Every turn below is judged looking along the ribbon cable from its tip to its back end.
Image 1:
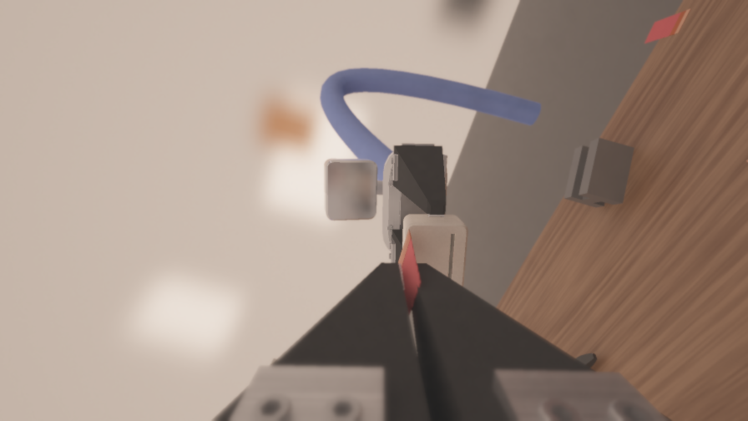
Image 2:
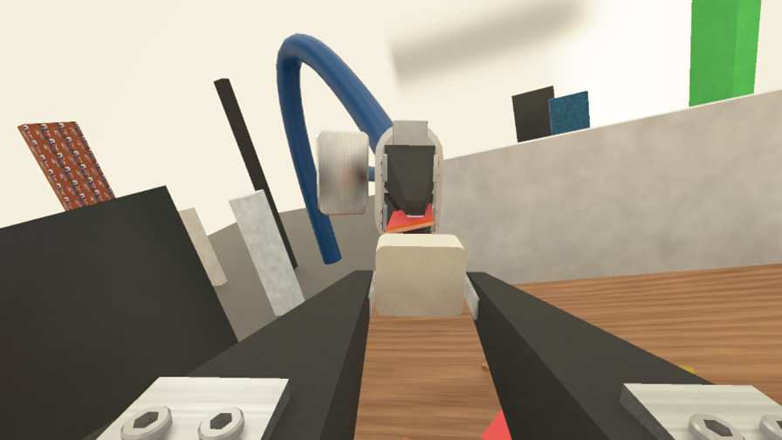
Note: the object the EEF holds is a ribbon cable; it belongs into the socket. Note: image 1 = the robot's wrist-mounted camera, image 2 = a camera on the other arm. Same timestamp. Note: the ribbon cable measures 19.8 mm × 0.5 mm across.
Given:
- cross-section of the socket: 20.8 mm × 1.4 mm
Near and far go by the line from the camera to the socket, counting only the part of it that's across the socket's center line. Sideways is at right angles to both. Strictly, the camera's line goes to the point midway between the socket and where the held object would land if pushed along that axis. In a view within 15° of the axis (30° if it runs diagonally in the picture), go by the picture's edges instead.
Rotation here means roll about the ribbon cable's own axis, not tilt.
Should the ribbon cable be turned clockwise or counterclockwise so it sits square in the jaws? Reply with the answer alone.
Clockwise
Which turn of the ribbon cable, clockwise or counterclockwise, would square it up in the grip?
Clockwise
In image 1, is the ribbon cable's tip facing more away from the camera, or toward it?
Away
